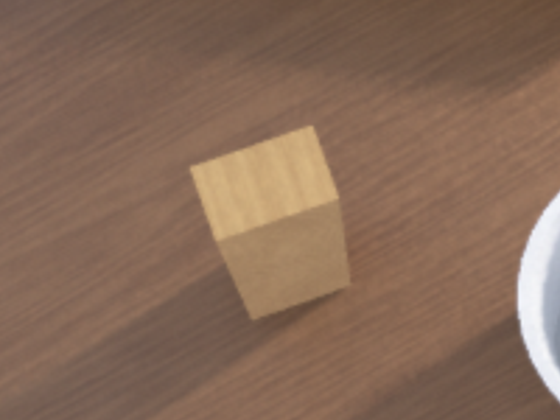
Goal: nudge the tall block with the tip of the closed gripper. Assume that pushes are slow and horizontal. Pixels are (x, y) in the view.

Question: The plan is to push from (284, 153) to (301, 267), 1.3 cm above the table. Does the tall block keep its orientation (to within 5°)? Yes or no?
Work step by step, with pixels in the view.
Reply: In the view, it goes mostly down.
The center of mass is at (279, 232). Projected to the push's height, it's at (288, 264).
The push's line passes right of the center of mass.
Pushing down, right of the center of mass, turns it clockwise.
Answer: No
